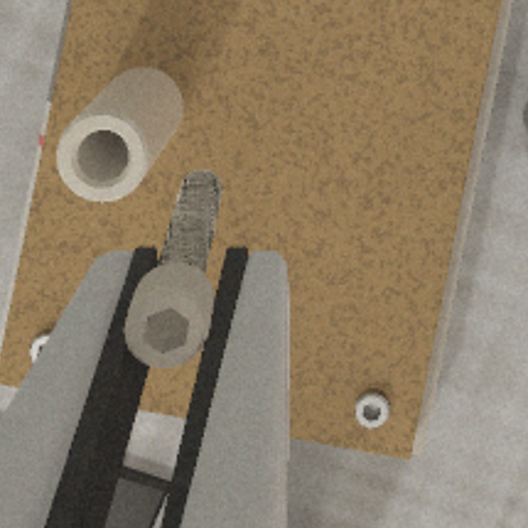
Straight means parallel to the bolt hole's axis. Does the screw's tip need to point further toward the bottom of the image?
Yes
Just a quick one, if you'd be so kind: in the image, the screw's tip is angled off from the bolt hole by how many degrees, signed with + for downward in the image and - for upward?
-2°
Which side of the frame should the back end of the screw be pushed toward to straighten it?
Left
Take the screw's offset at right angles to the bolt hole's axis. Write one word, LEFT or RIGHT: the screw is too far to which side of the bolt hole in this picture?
RIGHT
